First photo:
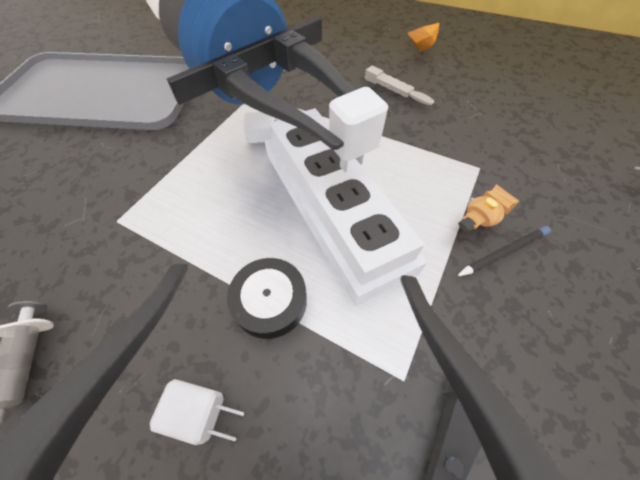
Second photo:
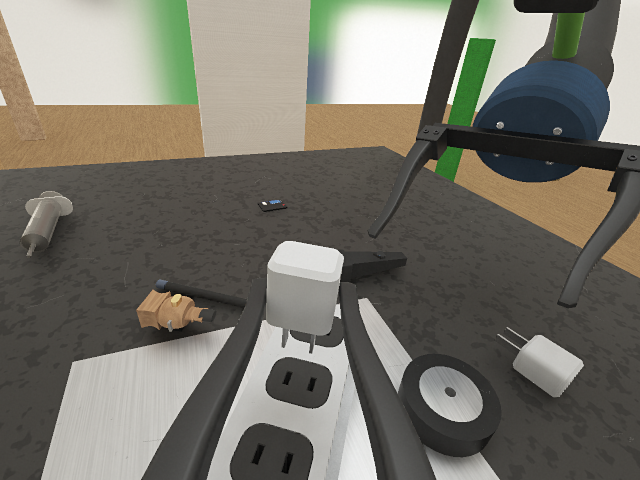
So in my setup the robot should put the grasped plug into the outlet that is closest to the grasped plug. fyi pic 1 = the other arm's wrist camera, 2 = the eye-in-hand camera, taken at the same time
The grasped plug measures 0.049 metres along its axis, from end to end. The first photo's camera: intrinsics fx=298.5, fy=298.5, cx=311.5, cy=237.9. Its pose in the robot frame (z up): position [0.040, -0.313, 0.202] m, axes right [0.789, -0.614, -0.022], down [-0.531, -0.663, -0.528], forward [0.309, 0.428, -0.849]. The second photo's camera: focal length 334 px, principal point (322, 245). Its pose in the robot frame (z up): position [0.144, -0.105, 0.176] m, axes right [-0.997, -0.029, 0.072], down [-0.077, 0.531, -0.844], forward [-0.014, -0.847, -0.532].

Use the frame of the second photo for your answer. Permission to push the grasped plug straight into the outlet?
Not yet. Swing the grasped plug's top 2 degrees to the left, pivoting on its leading end. Roll it 4 degrees clockwise, as seen from its top. Shift the grasped plug 1.5 mm to the right and 1.3 mm away from the viewer. Then guide it straight in.

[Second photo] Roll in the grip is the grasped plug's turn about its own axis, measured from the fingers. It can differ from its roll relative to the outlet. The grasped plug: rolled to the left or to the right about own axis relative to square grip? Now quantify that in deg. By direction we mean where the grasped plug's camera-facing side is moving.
10 degrees left
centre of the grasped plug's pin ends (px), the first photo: (351, 165)
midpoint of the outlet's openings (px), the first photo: (347, 194)
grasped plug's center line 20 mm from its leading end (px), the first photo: (353, 143)
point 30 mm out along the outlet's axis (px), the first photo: (351, 164)
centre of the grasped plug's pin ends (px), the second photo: (298, 346)
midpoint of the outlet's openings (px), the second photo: (299, 380)
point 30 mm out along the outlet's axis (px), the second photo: (301, 339)
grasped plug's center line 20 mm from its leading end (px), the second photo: (301, 312)
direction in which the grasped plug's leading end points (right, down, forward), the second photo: [-0.11, 0.86, 0.50]
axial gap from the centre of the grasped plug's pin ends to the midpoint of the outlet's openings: 27.2 mm
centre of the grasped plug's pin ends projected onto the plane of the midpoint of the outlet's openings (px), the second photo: (296, 383)
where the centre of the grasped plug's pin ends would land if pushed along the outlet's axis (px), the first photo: (348, 192)

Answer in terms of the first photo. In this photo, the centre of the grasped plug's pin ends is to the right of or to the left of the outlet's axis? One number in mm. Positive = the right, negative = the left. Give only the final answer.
0.0
